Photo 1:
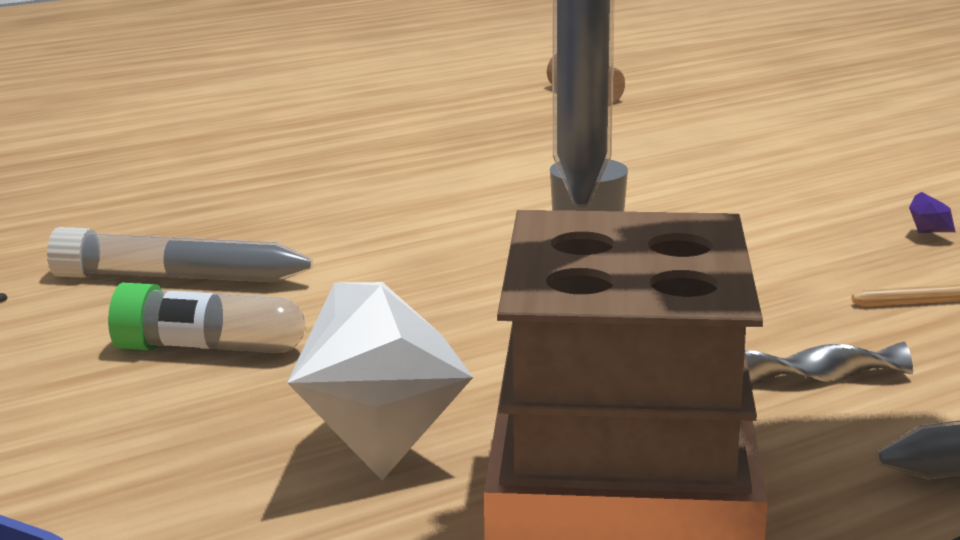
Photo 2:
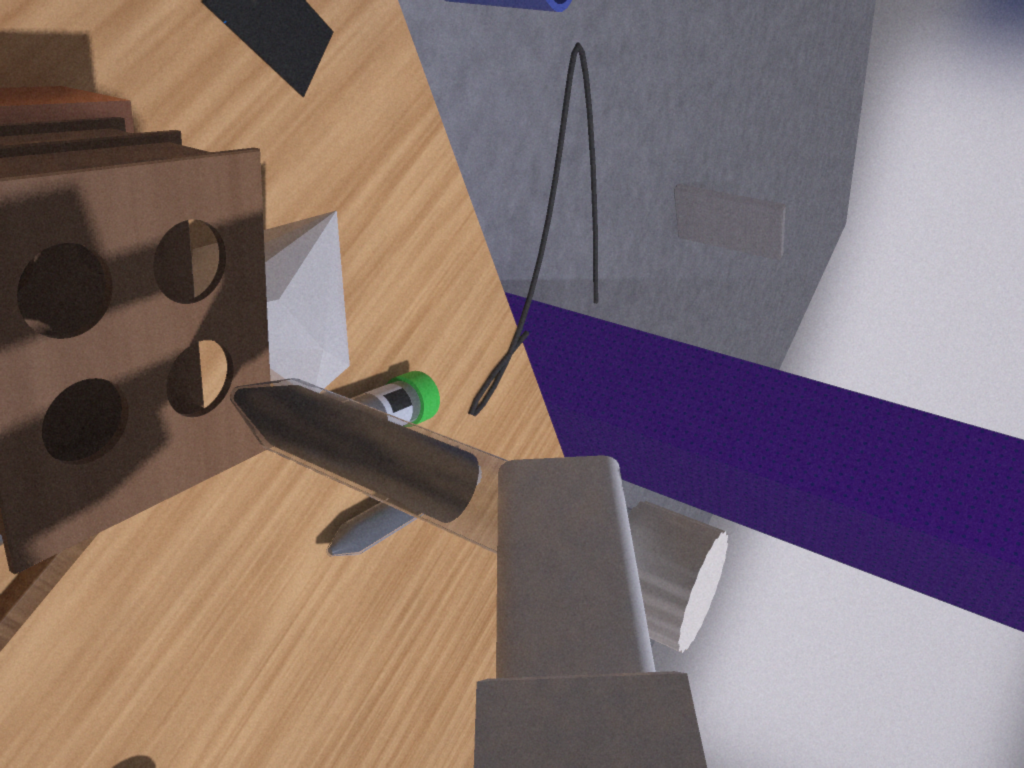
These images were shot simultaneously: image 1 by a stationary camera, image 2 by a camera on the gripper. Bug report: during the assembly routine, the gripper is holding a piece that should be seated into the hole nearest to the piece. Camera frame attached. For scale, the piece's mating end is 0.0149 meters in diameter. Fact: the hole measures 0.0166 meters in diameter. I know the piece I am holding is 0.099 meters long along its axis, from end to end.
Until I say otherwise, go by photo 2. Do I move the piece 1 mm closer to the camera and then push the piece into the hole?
Yes. It's already straight, so go ahead.
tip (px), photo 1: (581, 205)
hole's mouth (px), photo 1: (582, 243)
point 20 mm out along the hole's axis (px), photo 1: (583, 169)
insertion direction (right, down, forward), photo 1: [0.02, 0.92, 0.39]
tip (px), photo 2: (237, 394)
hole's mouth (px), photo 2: (201, 379)
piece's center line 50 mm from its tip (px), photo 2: (436, 478)
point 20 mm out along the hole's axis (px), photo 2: (269, 408)
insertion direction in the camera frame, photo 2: [-0.84, -0.29, 0.45]
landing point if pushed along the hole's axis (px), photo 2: (203, 380)
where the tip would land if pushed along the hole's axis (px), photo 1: (580, 242)
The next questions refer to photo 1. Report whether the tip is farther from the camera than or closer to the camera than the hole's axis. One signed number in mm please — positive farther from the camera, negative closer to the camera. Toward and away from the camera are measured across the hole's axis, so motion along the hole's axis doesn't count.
0
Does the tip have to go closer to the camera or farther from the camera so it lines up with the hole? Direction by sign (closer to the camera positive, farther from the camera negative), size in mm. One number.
0
